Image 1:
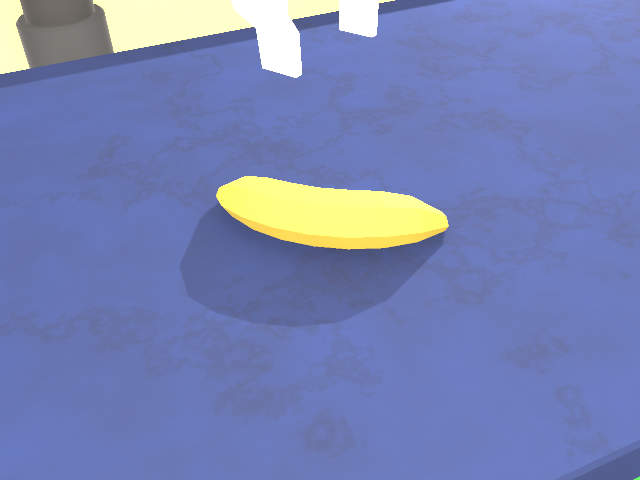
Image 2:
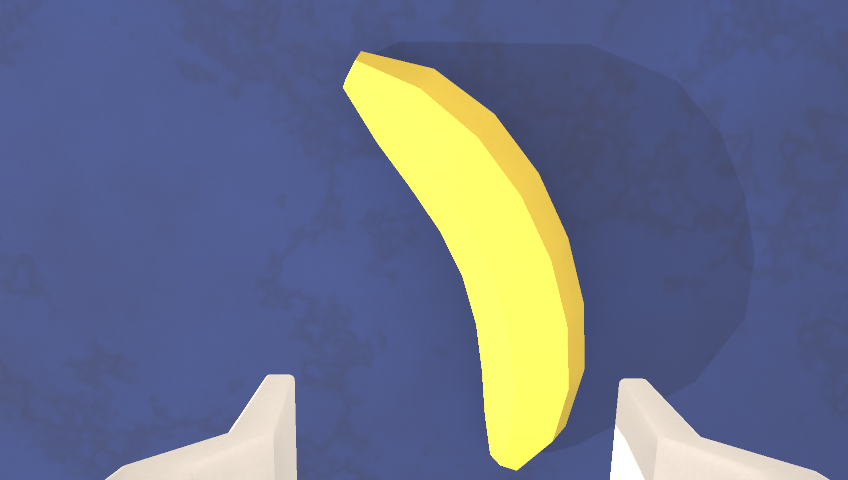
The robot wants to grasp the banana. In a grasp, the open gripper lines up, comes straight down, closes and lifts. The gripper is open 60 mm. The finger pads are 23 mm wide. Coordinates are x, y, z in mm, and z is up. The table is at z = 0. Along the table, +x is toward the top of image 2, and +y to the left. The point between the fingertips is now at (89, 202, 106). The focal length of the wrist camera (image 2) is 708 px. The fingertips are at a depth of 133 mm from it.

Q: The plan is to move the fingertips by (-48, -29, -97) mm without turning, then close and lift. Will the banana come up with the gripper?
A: Yes.

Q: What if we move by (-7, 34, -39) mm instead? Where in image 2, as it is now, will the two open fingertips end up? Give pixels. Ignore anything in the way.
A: (179, 378) and (427, 381)

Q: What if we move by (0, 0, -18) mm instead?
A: (306, 391) and (589, 394)
